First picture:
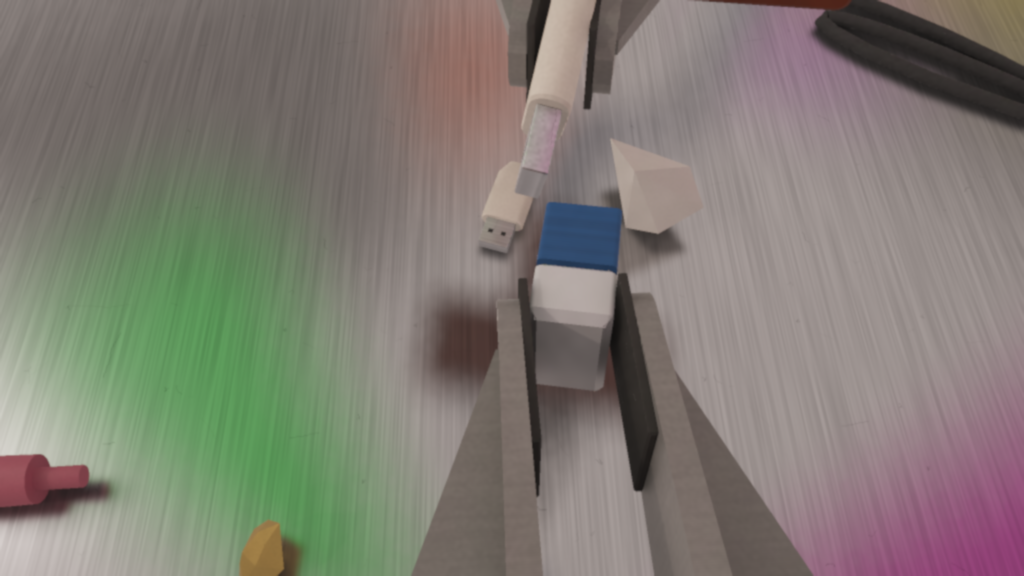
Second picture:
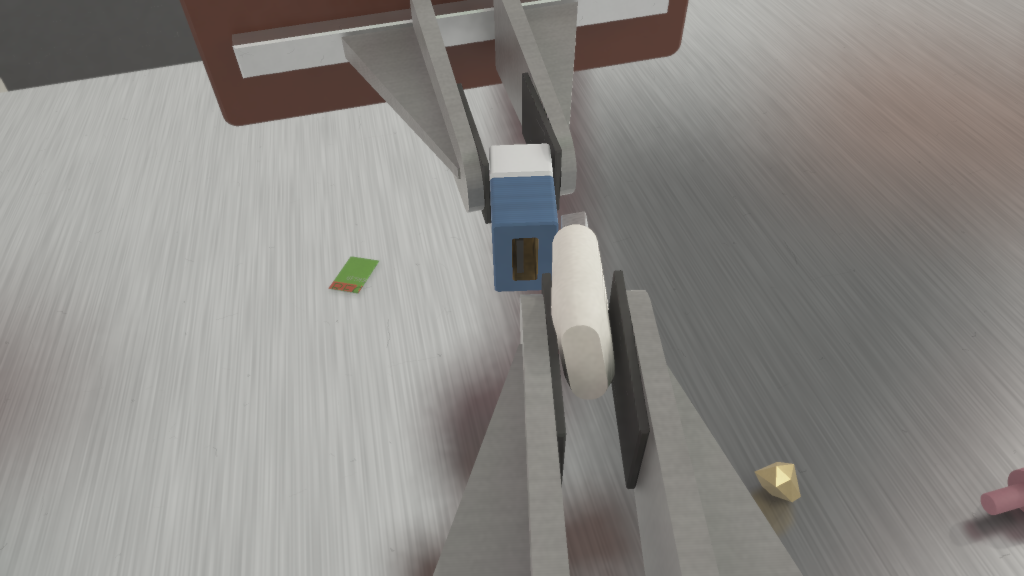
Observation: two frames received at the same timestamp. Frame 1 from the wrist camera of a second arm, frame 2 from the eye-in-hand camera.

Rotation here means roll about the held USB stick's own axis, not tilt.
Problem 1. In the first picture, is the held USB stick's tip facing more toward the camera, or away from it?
toward

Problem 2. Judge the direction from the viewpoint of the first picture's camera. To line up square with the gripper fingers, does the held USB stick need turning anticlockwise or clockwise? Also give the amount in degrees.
anticlockwise, 10.0 degrees
